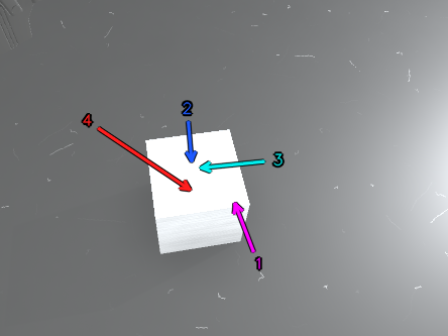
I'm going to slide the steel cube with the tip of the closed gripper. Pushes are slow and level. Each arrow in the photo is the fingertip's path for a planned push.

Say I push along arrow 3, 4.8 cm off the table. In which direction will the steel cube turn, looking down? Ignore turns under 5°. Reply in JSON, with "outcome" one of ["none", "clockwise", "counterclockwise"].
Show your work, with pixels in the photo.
The push goes from (263, 161) to (201, 167).
In the photo, it goes mostly left.
The center of mass is at (194, 192). Projected to the push's height, it's at (194, 180).
The push's line passes above the center of mass.
Pushing left, above the center of mass, turns it counterclockwise.
Answer: {"outcome": "counterclockwise"}
